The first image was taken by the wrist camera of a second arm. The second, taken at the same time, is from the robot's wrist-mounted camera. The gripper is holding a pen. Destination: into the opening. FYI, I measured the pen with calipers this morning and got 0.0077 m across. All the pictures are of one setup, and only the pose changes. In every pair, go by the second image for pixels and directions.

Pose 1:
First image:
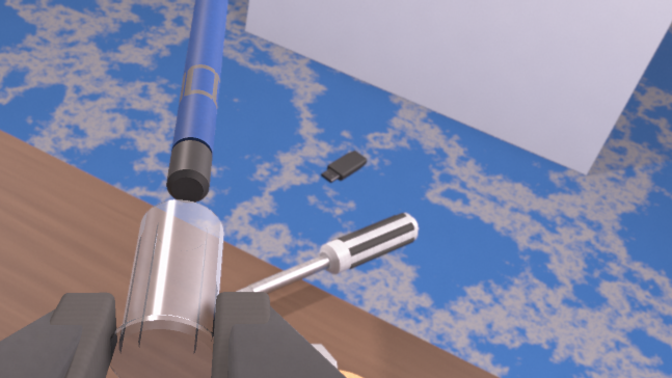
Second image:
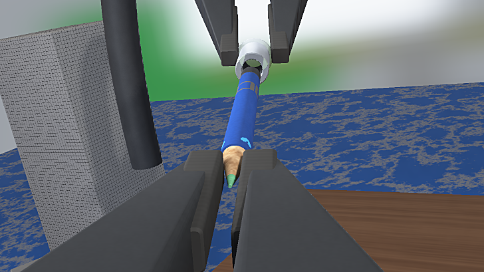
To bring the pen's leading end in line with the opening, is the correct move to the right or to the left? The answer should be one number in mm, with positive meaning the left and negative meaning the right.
0.0
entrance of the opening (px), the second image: (252, 69)
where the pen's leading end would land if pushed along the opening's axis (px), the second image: (252, 69)

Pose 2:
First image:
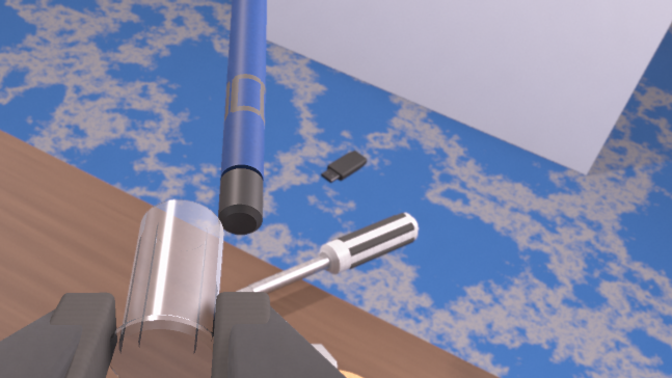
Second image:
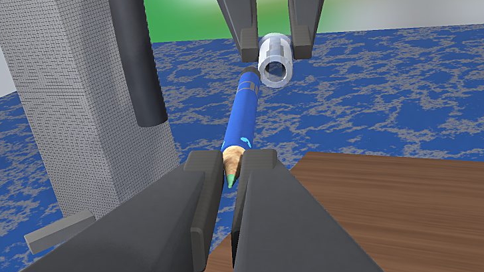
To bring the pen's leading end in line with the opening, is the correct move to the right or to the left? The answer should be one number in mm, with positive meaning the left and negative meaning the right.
-9.6
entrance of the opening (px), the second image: (275, 72)
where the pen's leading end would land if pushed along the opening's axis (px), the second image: (251, 73)

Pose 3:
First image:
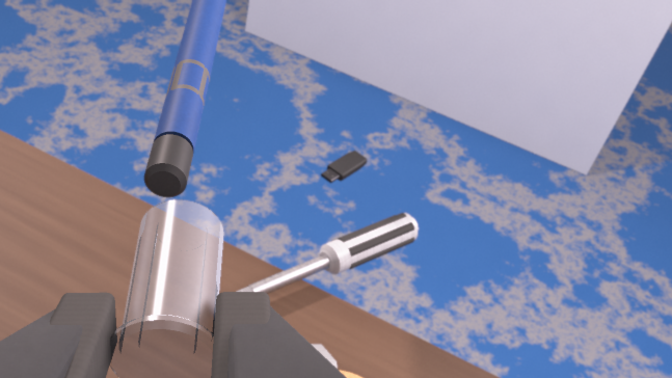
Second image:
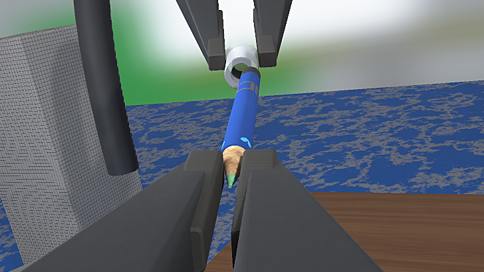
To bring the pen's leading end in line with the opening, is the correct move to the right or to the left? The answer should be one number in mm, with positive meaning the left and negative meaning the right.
3.9
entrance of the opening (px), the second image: (241, 74)
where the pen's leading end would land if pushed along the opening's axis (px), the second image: (250, 70)

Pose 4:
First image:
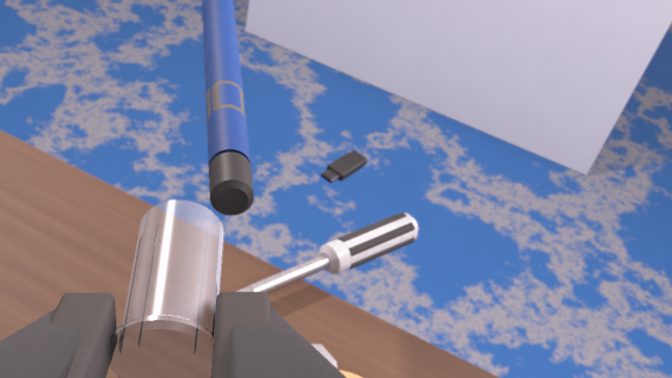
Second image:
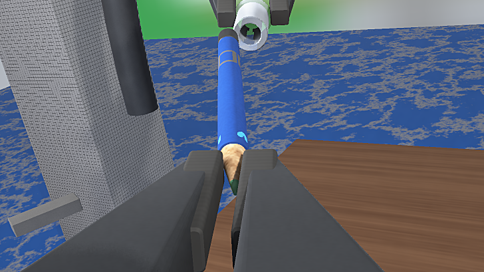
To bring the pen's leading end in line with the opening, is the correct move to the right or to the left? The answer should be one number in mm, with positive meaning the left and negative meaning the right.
-8.1
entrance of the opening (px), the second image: (250, 34)
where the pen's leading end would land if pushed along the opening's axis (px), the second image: (229, 32)

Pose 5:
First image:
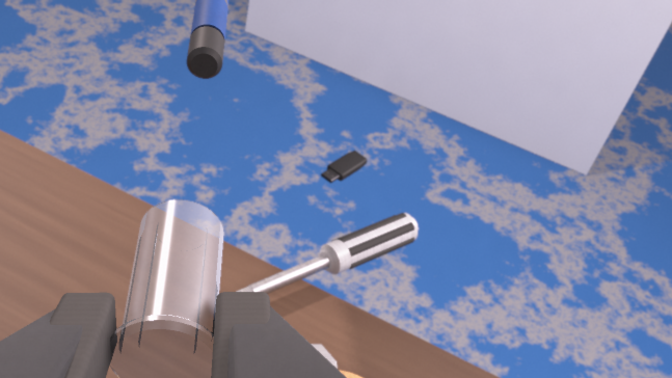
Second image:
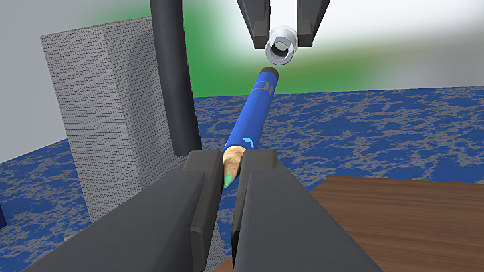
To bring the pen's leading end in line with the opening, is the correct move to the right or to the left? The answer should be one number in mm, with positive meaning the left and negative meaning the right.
-0.2
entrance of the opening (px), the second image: (279, 50)
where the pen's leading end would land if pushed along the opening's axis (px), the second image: (278, 51)

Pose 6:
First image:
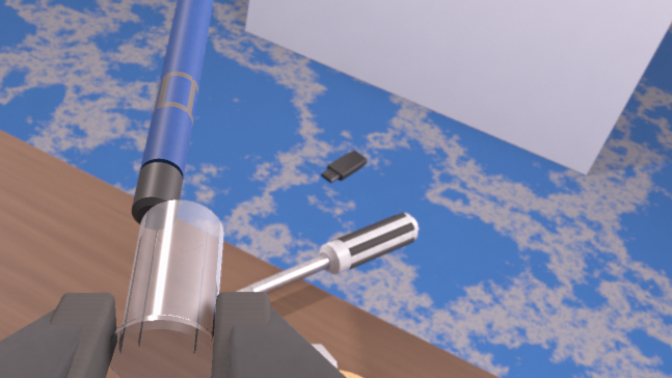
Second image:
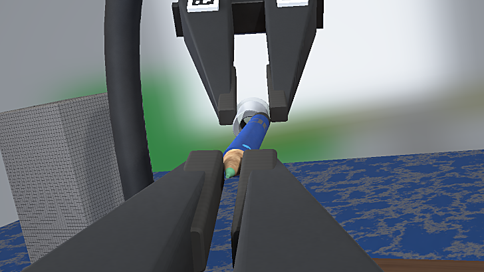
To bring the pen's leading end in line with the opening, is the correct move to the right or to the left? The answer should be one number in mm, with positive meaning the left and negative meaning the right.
4.6
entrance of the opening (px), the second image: (249, 127)
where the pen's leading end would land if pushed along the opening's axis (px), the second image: (261, 121)
